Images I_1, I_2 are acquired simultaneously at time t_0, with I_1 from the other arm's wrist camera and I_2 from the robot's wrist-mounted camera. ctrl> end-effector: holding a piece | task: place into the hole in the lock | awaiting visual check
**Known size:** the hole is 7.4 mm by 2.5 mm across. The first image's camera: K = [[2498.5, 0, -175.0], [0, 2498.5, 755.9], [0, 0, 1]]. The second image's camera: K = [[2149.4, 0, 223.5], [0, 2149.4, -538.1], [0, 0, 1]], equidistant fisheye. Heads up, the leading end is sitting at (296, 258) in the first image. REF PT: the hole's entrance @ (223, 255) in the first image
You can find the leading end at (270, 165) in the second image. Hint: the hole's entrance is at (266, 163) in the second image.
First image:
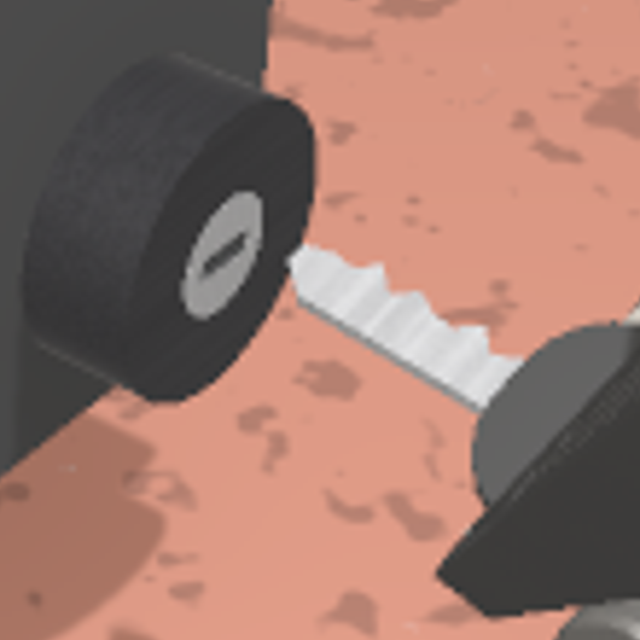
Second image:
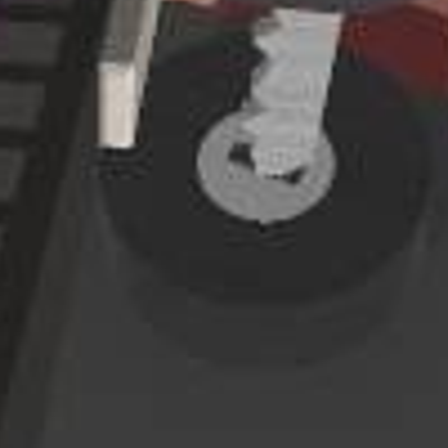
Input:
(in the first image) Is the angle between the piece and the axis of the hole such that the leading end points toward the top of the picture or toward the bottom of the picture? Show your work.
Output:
Leading end at (296, 258)
20 mm back along its center line: (468, 361)
If it were straight, that would be at (481, 340)
The difference has a component of 24.3 px toward the bottom of the picture
At about 11.45 px/mm, that's 24.3 / 11.45 = 2.1 mm
Its rear end leans asin(2.1 / 20) = 6° that way, so its leading end points toward the top of the picture
=> up
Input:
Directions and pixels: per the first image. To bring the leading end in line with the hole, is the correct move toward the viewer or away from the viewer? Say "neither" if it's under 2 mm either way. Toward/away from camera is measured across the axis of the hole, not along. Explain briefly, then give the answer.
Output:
The first image: leading end at (296, 258), hole at (223, 255)
The second image: leading end at (270, 165), hole at (266, 163)
Let g be the gap along the axis, d the offset away from the first image's camera, and s the offset downward in the first image
s ≈ -2.5 mm
In the first image it looks 6.3 mm out along the axis: 0.9 g + 0.44 d = 6.3
In the second image it looks -0.2 mm out along the axis: 0.54 g + 0.76 d + 0.36 s = -0.2
Solving: g = 10.0 mm, d = -6.2 mm
=> away
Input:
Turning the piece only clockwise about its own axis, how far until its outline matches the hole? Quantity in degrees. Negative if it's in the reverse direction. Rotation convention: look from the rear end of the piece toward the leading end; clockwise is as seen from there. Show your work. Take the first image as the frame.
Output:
Across its leading end, its midline runs from (289, 266) to (304, 250)
Matched to the hole, that would run from (289, 263) to (303, 253)
So it's rolled about 22° anticlockwise
=> 22
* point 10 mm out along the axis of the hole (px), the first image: (308, 293)
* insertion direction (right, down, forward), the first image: [-0.74, -0.47, 0.48]
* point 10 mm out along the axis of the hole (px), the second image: (266, 105)
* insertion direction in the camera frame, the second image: [0.01, 0.78, 0.63]
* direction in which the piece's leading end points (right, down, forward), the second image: [-0.09, 0.80, 0.60]
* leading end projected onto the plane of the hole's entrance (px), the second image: (269, 223)
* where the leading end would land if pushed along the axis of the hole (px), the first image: (208, 219)
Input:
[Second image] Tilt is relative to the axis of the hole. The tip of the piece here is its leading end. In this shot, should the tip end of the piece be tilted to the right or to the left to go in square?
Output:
It should be tilted to the right.
